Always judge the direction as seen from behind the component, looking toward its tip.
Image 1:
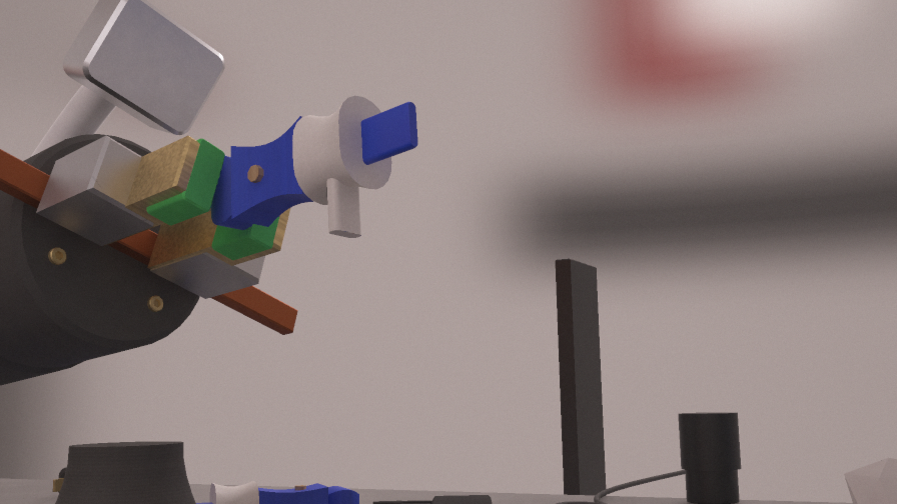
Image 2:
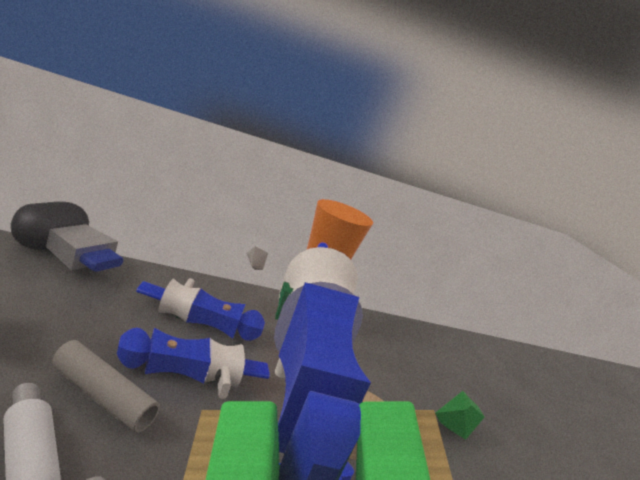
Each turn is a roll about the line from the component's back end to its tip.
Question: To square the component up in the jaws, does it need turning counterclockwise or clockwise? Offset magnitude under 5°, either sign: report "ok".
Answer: Counterclockwise
